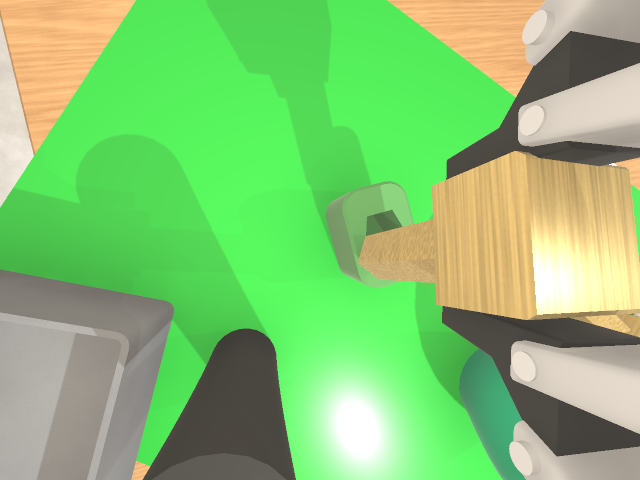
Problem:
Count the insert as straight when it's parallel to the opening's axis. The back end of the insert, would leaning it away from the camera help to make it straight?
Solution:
No

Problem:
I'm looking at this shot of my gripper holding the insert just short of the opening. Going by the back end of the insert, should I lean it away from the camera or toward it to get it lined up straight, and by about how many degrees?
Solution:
Toward the camera, 6°

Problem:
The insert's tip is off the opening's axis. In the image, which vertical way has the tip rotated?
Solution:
Down

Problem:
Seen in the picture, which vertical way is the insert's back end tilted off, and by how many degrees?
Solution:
Up, 6°

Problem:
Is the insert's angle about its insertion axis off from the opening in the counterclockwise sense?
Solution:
No.

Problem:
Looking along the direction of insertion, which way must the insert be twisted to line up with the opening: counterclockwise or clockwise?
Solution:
counterclockwise

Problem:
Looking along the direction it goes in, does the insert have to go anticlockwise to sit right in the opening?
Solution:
Yes

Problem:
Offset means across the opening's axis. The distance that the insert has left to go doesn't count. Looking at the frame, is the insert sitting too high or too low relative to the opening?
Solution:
Too low

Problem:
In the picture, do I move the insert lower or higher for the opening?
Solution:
Move it higher in the picture.

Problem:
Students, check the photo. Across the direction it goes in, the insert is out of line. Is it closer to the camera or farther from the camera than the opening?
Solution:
Closer

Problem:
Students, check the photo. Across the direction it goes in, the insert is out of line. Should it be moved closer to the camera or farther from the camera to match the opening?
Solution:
Farther
